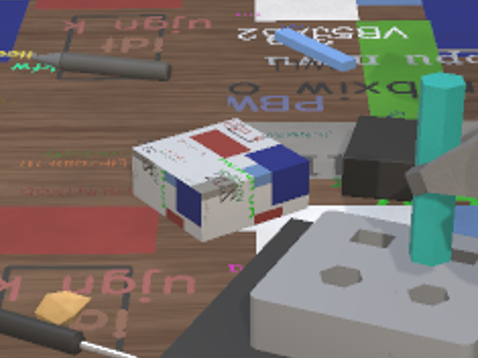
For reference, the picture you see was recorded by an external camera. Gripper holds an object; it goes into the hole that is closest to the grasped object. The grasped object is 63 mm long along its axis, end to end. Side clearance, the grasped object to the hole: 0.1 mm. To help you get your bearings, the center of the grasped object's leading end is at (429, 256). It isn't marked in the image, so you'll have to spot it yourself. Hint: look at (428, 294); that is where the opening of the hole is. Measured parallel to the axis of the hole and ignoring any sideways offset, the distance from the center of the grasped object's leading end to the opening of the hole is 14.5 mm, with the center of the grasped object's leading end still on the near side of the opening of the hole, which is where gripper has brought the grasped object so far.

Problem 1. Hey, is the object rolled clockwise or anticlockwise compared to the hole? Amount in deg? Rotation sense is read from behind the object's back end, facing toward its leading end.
3° clockwise
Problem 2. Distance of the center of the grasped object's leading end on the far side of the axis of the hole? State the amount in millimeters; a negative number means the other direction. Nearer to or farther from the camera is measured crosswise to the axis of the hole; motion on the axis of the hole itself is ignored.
0.5
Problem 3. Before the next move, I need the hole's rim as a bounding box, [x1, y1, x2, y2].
[407, 284, 449, 305]
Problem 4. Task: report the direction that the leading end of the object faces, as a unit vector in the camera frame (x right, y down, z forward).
[0.02, 0.85, 0.52]
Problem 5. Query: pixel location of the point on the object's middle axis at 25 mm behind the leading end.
(434, 188)
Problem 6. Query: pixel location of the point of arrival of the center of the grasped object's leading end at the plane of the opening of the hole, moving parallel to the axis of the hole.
(426, 294)
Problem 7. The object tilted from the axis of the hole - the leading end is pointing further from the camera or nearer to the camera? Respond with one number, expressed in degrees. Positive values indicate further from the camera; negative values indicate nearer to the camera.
-2
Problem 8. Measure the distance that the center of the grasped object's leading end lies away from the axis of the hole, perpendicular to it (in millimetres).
0.8
